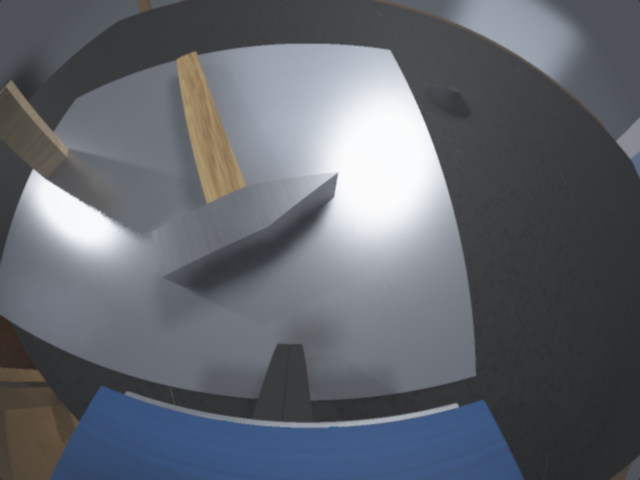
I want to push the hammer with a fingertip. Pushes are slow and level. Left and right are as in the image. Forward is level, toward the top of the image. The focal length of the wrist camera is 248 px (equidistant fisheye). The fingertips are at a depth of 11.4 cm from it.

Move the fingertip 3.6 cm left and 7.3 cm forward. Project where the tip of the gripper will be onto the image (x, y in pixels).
[233, 218]

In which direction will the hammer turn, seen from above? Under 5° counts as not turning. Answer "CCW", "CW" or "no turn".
no turn
